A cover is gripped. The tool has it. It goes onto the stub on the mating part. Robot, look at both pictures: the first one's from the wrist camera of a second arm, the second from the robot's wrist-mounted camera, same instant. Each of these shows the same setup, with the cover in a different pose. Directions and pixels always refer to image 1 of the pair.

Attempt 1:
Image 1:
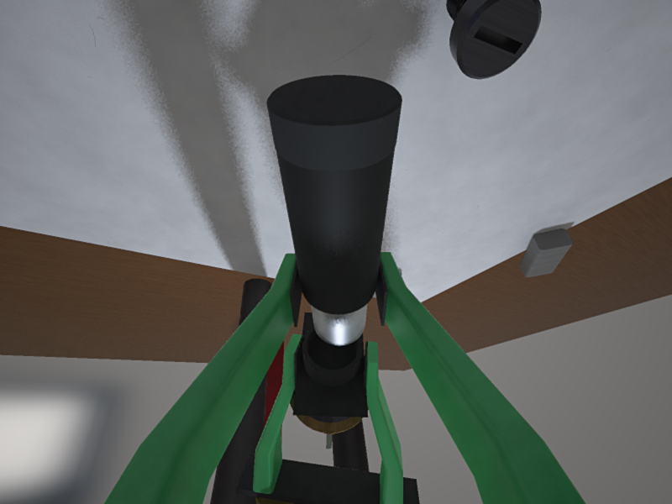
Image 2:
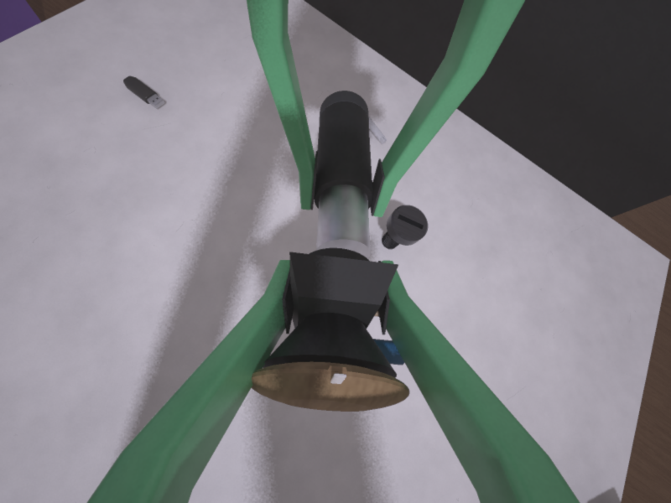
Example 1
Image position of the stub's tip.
[339, 321]
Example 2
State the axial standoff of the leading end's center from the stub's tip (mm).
11.1 mm

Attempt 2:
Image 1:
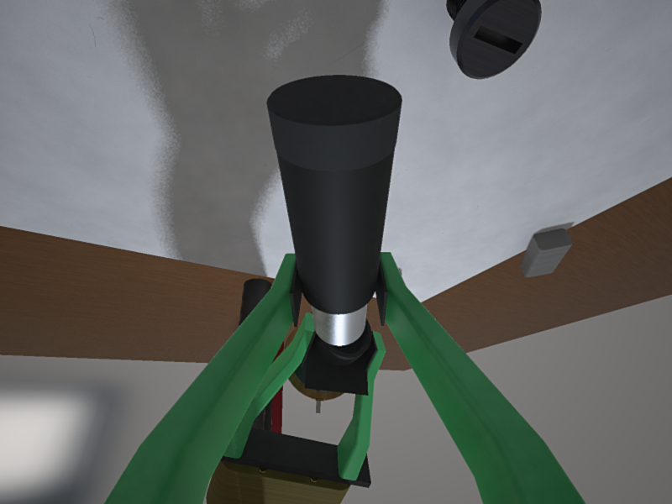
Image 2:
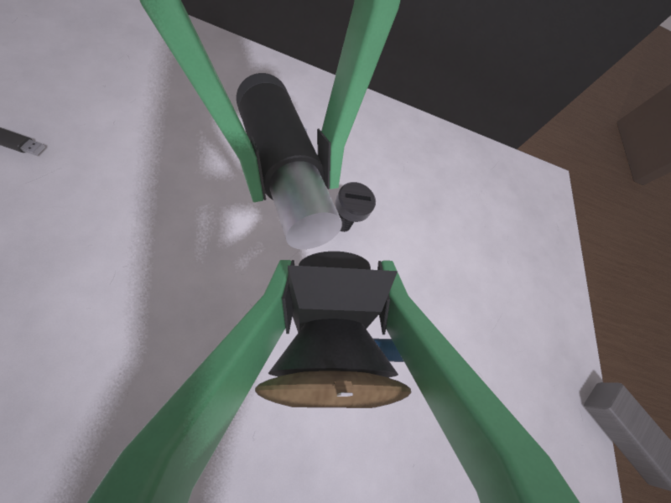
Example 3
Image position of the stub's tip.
[339, 321]
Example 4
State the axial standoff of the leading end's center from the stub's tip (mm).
16.9 mm
